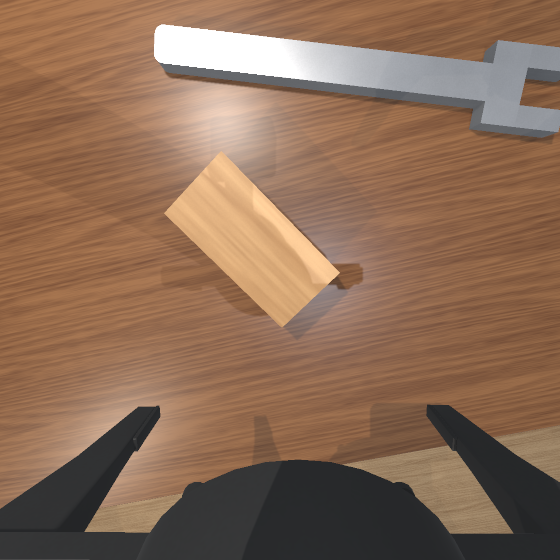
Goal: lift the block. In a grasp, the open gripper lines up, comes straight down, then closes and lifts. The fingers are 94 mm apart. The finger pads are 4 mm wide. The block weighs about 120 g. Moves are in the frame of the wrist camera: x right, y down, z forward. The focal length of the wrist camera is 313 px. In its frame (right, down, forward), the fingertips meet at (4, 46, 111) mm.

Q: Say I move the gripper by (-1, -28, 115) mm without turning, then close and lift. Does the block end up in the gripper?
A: No

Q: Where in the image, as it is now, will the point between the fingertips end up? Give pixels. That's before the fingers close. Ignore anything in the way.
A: (284, 305)

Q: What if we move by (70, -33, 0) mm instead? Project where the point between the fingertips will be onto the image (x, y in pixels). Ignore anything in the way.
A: (489, 317)

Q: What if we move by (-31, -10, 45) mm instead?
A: (226, 352)

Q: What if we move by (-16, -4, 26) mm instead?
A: (252, 375)

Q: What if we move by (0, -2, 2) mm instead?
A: (291, 400)

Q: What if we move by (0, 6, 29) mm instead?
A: (289, 396)

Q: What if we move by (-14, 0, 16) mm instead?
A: (255, 393)

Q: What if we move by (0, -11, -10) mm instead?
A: (293, 390)

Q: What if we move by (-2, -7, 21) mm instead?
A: (284, 371)
